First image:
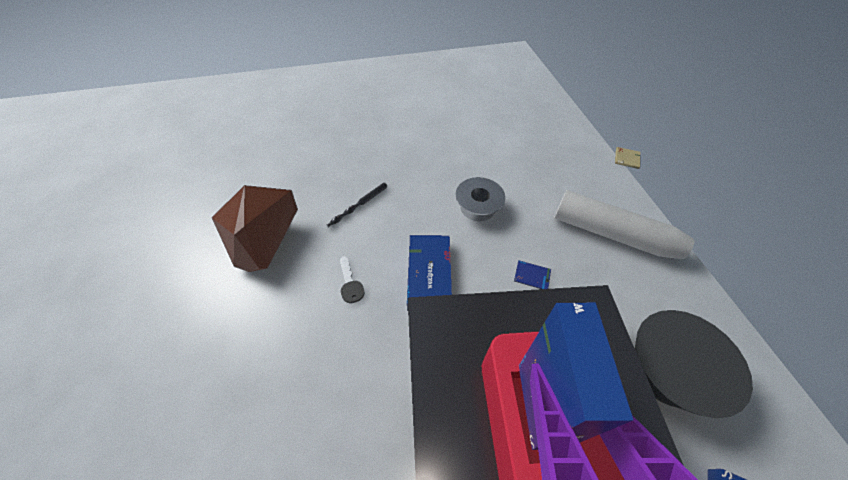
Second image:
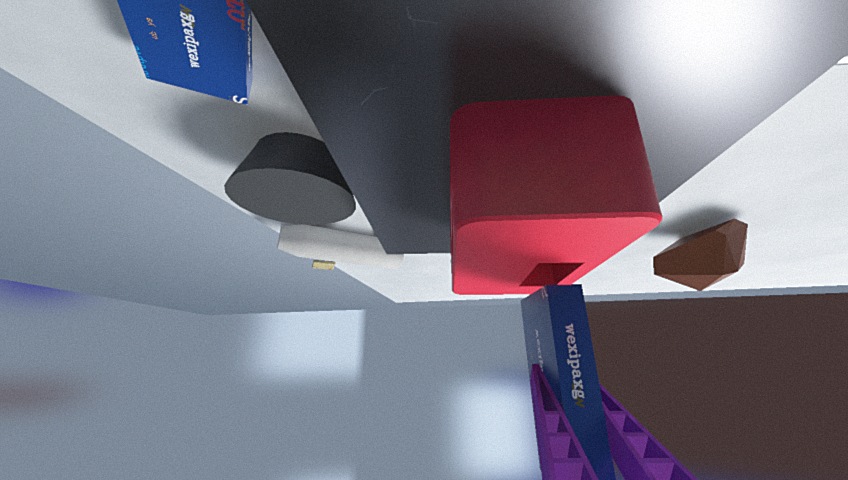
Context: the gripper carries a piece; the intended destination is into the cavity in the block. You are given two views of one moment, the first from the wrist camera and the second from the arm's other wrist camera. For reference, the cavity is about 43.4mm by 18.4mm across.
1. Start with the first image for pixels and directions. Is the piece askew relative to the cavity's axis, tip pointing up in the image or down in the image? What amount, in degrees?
1.4° down
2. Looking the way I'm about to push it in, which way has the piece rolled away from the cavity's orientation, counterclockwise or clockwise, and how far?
Clockwise, 3.9°.
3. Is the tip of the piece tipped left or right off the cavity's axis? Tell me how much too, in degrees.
1.6° right
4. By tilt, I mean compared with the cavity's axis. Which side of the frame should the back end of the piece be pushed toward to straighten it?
Right
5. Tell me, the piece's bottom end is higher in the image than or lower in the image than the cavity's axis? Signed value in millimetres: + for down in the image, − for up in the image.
-2.9
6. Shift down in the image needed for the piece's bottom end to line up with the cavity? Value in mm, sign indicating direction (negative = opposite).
2.9
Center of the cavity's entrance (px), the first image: x=536, y=413
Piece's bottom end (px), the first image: x=539, y=404
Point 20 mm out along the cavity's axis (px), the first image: x=547, y=406
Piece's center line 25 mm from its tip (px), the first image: x=552, y=392
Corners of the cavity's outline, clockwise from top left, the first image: x=510, y=371, x=543, y=369, x=566, y=461, x=529, y=464
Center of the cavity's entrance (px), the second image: x=547, y=276
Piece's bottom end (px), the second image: x=547, y=293
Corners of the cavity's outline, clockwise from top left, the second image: x=538, y=263, x=585, y=262, x=554, y=286, x=518, y=286
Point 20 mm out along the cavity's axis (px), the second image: x=553, y=320
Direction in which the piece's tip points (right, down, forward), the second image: [-0.03, -0.95, 0.32]
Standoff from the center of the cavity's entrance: 7.2 mm
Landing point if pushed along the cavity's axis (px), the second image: x=545, y=277
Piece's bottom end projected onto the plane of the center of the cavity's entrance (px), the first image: x=535, y=407
